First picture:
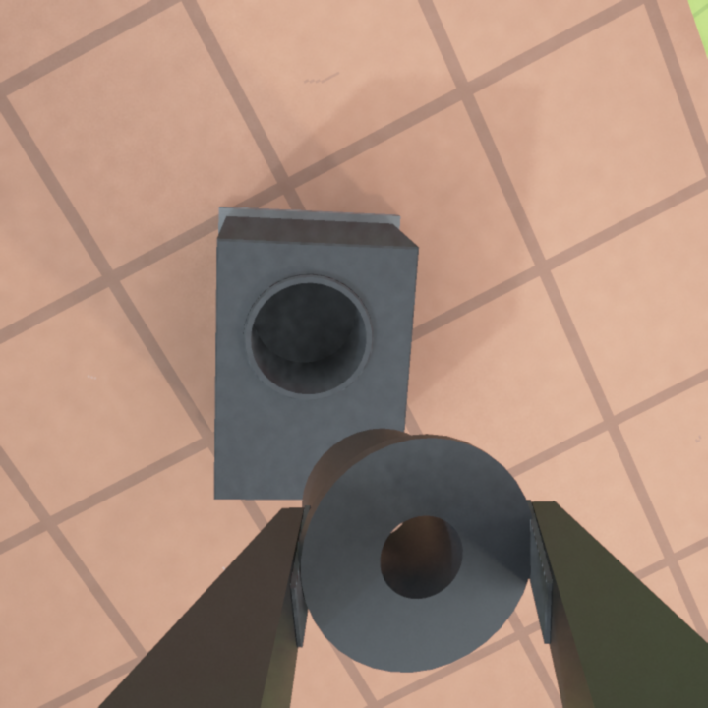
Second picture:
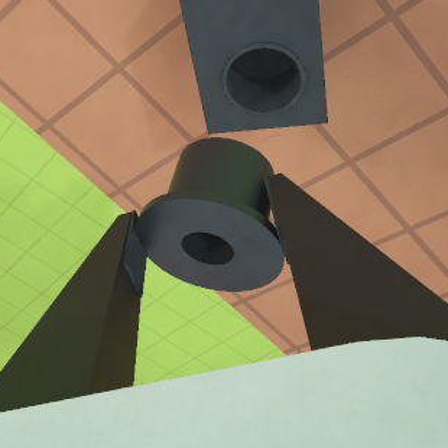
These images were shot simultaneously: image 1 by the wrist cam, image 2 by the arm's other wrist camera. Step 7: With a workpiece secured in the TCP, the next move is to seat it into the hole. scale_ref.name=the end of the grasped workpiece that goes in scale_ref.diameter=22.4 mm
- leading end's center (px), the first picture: (376, 502)
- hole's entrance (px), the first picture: (309, 339)
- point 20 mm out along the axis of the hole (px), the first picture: (313, 367)
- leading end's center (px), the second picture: (225, 173)
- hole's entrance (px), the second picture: (263, 81)
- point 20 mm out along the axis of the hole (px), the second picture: (263, 114)
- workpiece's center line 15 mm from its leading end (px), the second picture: (212, 225)
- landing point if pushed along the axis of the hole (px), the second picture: (235, 59)
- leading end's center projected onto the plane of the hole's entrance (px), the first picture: (343, 381)

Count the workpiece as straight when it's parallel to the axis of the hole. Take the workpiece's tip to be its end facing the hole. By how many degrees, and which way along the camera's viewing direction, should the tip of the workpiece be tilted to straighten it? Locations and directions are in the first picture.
5° toward the camera

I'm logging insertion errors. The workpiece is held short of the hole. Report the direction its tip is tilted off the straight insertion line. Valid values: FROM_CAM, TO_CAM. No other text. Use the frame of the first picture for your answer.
FROM_CAM

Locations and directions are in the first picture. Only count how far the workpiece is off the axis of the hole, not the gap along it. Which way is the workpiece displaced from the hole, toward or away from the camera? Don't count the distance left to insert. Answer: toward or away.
away

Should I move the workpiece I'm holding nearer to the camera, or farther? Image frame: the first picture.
I should move it nearer.

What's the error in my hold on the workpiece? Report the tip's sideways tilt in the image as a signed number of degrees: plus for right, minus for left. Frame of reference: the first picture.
-10°

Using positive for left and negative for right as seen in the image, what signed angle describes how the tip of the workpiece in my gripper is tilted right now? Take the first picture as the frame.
10°
